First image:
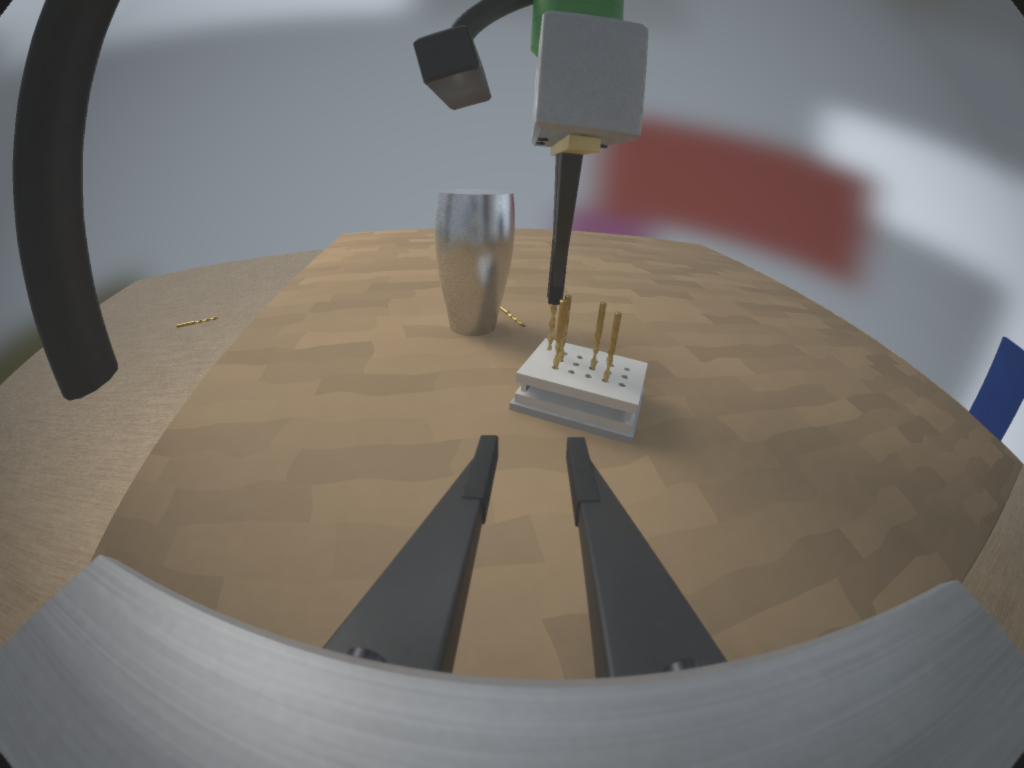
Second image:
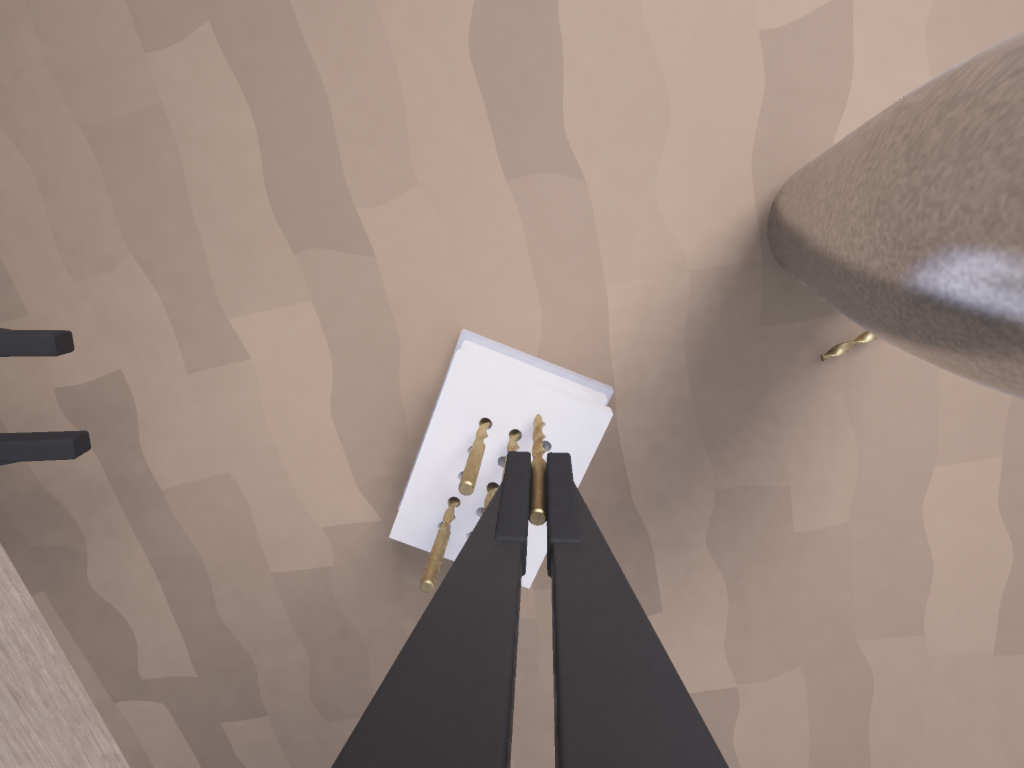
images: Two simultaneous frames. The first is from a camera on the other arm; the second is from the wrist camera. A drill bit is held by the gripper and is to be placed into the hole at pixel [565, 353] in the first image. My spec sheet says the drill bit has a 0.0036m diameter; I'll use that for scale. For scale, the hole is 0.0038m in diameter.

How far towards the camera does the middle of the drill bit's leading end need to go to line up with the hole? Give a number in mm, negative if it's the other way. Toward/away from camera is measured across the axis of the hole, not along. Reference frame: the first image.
-2.9

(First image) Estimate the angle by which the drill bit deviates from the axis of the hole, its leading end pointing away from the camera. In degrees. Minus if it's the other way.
0

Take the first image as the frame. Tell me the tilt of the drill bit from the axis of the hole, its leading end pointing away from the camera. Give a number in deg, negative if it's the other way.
0
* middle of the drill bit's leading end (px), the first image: (549, 349)
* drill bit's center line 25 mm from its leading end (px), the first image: (553, 309)
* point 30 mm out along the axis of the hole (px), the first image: (571, 306)
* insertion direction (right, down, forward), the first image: [-0.06, 0.85, 0.53]
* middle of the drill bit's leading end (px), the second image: (539, 419)
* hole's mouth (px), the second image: (544, 446)
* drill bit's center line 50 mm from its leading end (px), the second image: (537, 511)
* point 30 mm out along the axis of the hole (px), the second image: (545, 497)
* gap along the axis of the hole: 2.6 mm
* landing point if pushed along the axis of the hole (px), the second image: (539, 416)
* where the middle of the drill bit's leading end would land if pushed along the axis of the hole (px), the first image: (548, 353)

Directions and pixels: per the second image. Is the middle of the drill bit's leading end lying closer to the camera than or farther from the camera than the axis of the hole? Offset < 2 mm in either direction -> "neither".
closer

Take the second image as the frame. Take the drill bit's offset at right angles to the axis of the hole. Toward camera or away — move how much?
9.8 mm away from the camera.
